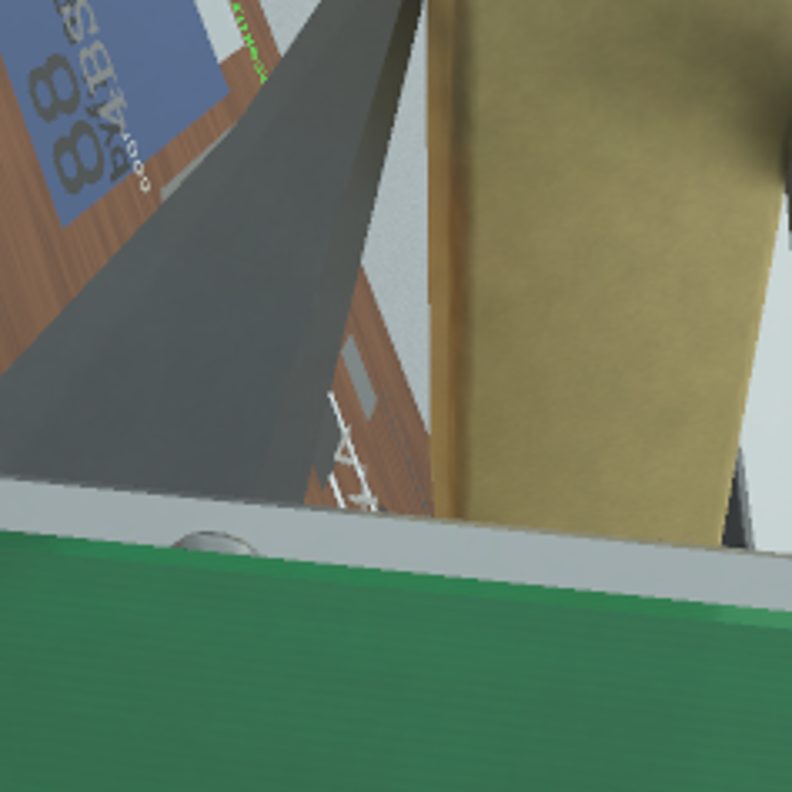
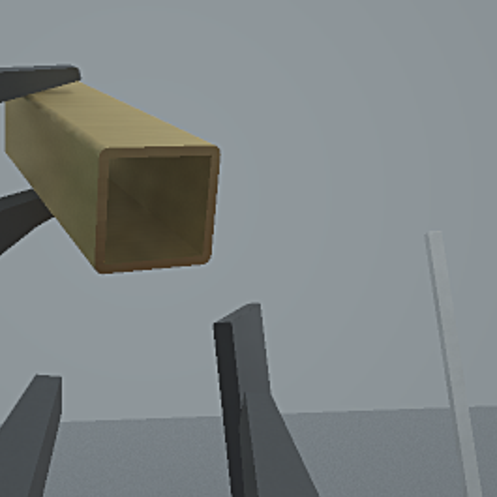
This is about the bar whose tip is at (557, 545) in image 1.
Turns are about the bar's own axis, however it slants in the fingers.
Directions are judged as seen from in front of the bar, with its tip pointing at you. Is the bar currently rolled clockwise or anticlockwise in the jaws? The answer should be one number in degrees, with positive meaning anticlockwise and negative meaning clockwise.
-15
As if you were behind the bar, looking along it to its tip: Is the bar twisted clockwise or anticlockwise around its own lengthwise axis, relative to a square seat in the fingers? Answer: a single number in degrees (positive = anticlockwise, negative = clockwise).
+15
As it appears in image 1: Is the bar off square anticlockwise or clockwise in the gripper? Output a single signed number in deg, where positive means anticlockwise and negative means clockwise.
+15
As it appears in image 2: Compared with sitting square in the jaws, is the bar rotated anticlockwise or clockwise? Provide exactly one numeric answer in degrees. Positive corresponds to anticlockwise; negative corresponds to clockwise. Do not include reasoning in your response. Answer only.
-15
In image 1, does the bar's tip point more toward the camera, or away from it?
away
